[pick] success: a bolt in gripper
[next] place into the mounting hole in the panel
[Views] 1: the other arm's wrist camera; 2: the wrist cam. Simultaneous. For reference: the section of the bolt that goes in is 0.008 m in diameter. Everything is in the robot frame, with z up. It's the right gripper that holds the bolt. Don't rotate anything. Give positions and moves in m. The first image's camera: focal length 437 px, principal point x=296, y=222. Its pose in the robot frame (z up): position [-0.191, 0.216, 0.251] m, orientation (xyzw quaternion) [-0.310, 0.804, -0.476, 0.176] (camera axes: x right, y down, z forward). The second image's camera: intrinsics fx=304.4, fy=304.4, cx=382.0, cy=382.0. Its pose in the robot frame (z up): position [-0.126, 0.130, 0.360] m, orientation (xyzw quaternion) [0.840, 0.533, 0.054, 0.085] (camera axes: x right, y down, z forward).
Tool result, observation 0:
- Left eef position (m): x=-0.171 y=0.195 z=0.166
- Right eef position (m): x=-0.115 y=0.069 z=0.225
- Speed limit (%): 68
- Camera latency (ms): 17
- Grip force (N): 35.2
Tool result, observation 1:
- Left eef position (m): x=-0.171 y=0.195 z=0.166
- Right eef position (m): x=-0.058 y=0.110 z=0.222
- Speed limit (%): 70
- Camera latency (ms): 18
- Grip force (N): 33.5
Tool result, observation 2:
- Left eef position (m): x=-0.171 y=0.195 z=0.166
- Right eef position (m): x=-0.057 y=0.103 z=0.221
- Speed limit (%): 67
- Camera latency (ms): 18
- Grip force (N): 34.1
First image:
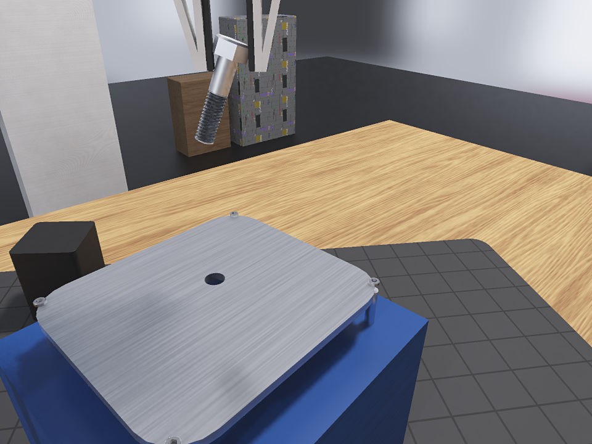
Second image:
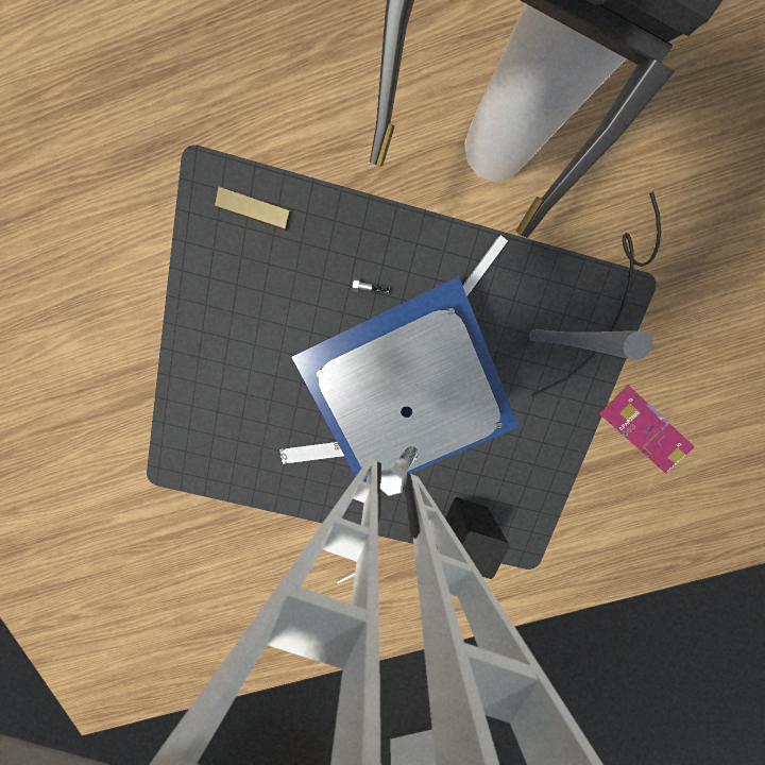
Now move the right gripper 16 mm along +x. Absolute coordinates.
x=-0.041 y=0.103 z=0.221

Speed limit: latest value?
67%

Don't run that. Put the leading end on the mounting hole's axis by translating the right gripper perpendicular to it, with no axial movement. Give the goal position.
x=-0.060 y=0.106 z=0.221
